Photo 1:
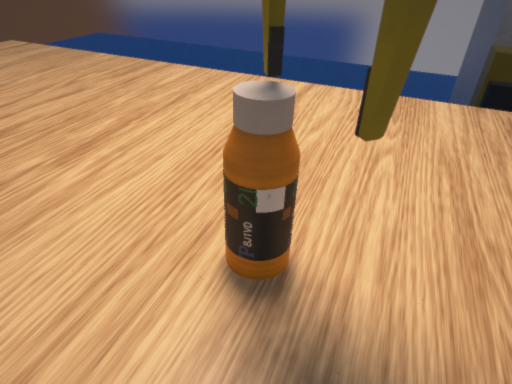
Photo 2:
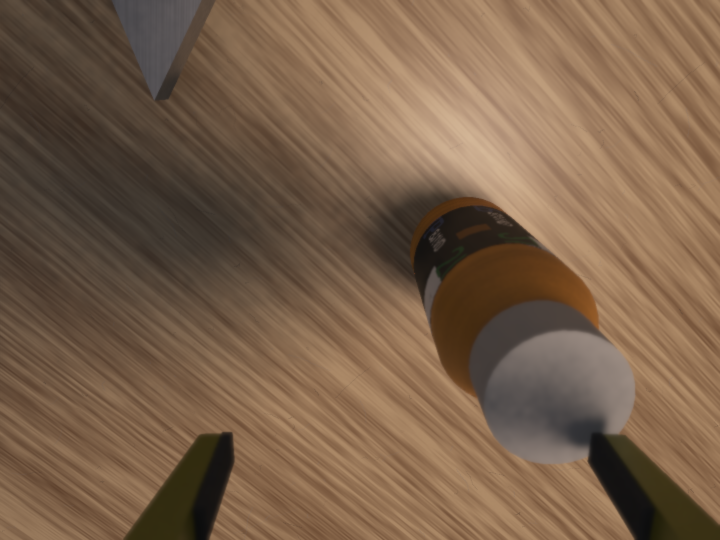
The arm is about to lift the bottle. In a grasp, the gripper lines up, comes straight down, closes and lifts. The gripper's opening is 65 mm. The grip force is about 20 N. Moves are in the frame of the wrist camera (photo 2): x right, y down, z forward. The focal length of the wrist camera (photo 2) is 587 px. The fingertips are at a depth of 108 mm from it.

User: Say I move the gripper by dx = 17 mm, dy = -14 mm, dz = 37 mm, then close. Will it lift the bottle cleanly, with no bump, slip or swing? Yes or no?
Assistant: Yes
